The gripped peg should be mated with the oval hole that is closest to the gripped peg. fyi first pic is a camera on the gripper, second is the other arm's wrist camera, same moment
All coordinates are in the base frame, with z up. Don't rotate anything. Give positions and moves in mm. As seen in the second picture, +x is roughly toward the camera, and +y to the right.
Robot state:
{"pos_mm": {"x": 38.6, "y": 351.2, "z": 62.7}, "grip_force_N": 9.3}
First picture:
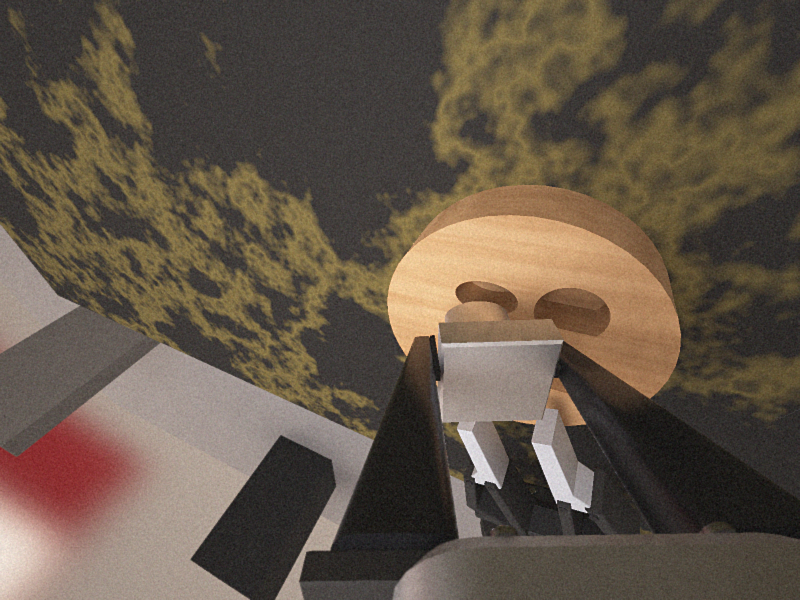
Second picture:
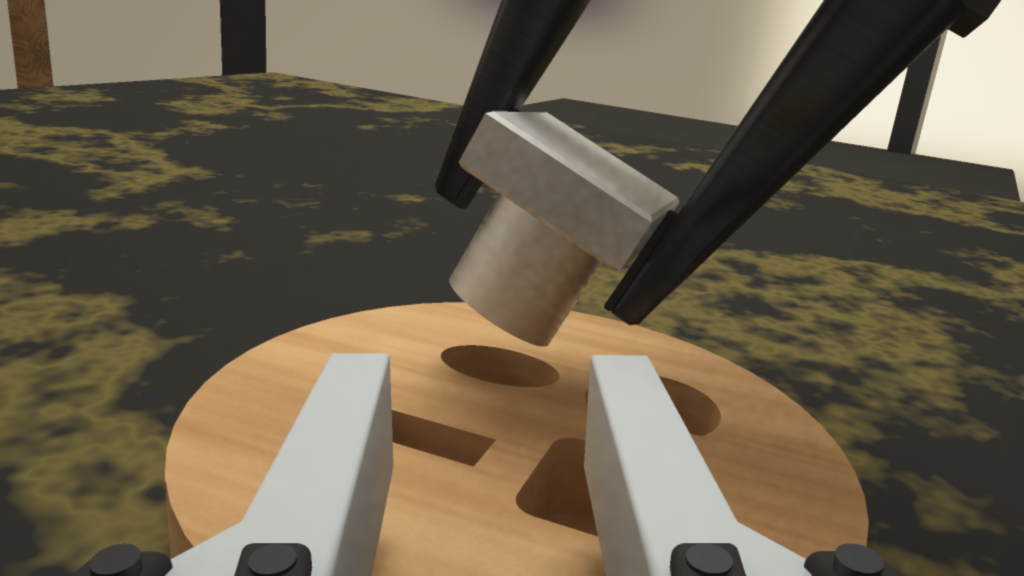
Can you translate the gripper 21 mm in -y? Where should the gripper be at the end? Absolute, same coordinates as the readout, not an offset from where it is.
{"x": 38.6, "y": 330.2, "z": 62.7}

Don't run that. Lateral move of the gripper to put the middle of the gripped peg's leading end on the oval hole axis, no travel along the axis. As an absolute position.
{"x": 38.5, "y": 352.5, "z": 62.7}
